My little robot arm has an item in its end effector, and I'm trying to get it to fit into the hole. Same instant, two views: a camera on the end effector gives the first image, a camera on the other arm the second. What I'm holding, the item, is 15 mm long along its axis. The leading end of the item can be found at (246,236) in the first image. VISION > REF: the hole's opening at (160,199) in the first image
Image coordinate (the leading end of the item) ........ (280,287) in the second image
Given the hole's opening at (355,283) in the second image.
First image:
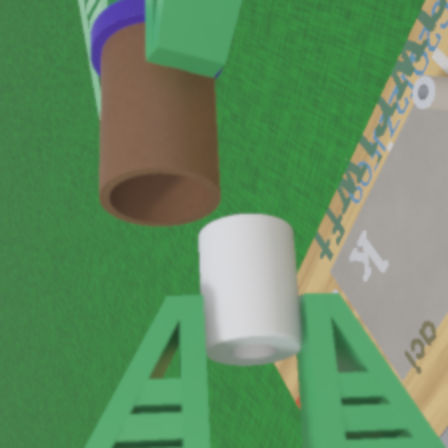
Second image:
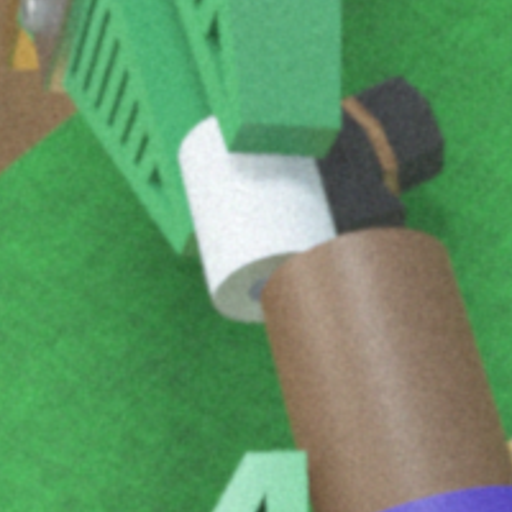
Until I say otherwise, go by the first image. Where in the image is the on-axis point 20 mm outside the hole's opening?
(163,346)
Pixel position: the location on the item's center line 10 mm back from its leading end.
(250,310)
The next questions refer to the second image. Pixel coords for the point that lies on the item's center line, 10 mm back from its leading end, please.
(255,193)
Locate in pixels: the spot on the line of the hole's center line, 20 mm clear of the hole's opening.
(299,83)
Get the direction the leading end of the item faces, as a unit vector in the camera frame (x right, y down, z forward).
[0.26, 0.90, -0.35]
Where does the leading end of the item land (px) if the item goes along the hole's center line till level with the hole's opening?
(295,348)
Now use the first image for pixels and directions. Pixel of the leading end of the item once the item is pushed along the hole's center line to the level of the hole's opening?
(243,193)
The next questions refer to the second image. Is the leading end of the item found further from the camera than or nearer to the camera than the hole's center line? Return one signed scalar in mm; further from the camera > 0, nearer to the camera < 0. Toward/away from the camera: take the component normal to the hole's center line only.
8.7
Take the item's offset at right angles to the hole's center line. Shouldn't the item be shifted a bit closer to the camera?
Yes
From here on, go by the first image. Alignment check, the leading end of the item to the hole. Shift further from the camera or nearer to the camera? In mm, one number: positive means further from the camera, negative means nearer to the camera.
0.8
